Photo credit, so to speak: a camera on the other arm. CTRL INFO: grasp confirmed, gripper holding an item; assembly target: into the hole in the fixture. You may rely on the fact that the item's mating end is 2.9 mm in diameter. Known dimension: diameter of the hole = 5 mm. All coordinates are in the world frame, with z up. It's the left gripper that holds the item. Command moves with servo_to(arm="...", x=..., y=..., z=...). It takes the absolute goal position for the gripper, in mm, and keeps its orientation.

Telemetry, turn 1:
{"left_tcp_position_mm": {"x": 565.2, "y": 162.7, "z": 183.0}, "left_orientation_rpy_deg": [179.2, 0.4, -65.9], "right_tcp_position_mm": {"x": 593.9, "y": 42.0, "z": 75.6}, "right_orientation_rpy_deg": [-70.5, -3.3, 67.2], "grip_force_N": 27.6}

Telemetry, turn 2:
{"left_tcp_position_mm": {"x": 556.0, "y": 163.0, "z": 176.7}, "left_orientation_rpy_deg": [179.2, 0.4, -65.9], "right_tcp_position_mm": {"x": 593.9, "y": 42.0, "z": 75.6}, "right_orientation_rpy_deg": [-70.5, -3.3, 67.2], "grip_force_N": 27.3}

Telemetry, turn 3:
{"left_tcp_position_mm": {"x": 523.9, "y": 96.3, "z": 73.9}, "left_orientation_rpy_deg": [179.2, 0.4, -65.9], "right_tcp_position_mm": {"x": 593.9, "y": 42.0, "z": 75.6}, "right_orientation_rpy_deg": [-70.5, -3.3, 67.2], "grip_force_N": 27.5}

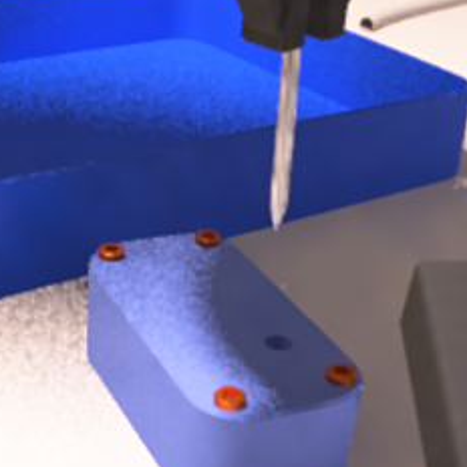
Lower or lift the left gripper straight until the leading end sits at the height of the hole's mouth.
servo_to(arm="left", x=523.9, y=96.3, z=53.3)

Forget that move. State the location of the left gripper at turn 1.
{"x": 565.2, "y": 162.7, "z": 183.0}

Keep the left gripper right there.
servo_to(arm="left", x=523.9, y=96.3, z=73.9)
